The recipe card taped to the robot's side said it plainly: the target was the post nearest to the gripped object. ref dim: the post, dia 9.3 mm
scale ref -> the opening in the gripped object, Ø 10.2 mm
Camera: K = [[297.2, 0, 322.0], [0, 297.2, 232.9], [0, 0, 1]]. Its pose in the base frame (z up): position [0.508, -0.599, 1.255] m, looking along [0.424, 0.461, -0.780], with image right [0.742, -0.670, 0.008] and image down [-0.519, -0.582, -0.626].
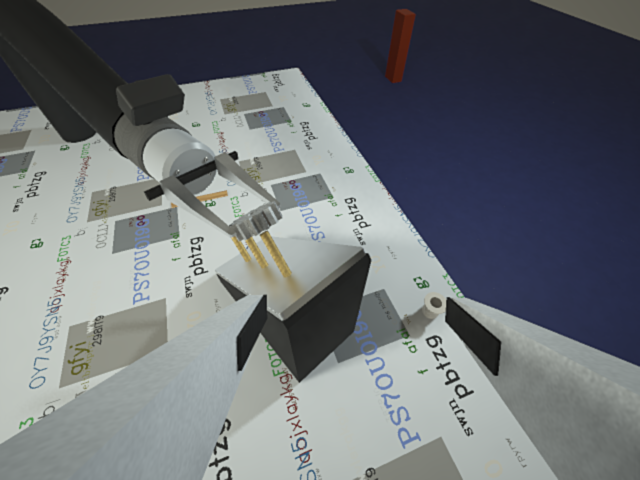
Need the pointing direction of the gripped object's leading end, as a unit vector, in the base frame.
[0.00, -0.66, -0.75]
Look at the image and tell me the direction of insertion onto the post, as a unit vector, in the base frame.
[0.00, -0.65, -0.76]
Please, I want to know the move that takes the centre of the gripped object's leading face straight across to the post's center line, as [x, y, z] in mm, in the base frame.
[0.3, 0.0, 0.0]
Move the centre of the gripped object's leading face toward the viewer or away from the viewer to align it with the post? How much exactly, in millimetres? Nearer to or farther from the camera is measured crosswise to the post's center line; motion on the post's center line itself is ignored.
Can't tell exactly from this view: probably between 9.0 mm toward and 11.0 mm away. I'd look again from closer, or from another side.
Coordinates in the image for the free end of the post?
(263, 232)
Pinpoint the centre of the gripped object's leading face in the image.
(260, 228)
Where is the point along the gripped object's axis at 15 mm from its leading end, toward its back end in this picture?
(252, 214)
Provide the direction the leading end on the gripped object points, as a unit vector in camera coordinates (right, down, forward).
[0.44, 0.85, 0.29]
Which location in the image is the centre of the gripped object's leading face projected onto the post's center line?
(260, 227)
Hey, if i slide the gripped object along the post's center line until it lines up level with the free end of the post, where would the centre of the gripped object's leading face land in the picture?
(263, 233)
